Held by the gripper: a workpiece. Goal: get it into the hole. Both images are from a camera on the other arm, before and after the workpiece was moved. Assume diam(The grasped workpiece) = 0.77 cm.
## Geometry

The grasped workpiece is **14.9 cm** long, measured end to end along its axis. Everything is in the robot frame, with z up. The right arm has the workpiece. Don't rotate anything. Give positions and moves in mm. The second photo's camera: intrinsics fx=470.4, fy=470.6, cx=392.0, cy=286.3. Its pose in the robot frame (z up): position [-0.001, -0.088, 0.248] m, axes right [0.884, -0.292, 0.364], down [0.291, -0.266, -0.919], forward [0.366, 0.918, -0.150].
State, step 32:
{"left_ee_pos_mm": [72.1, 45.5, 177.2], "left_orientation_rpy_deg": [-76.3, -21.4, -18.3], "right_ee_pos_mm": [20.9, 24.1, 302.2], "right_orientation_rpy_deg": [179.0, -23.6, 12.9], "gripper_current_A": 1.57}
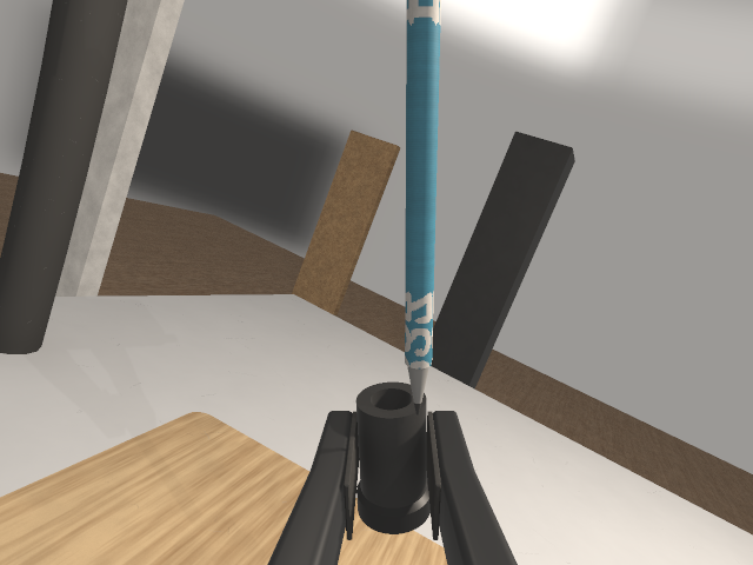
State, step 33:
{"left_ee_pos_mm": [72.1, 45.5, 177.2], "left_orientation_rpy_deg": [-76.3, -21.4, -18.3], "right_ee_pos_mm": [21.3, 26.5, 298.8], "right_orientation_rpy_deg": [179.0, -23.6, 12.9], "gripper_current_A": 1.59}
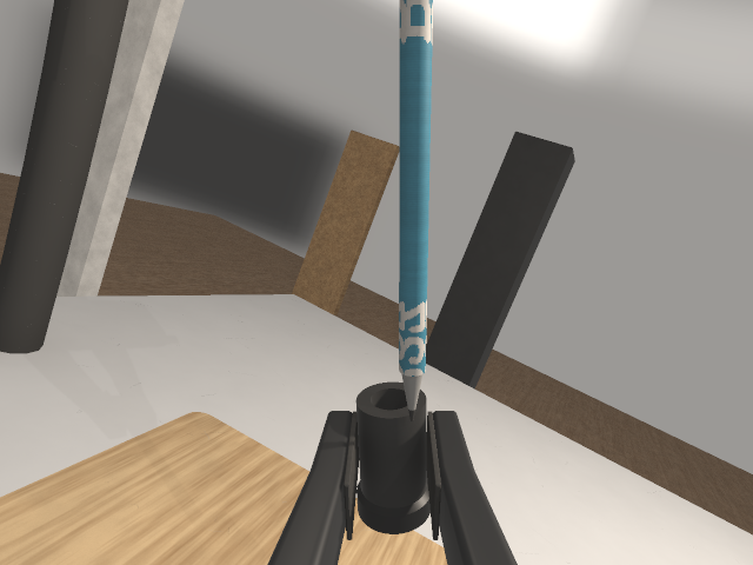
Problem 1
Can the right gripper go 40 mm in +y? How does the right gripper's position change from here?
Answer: [0.0, 40.0, 0.0]
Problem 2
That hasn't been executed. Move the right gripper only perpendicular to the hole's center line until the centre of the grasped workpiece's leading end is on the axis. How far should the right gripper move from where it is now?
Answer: [-1.9, 14.6, -0.8]
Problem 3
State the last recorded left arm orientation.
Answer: [-76.3, -21.4, -18.3]
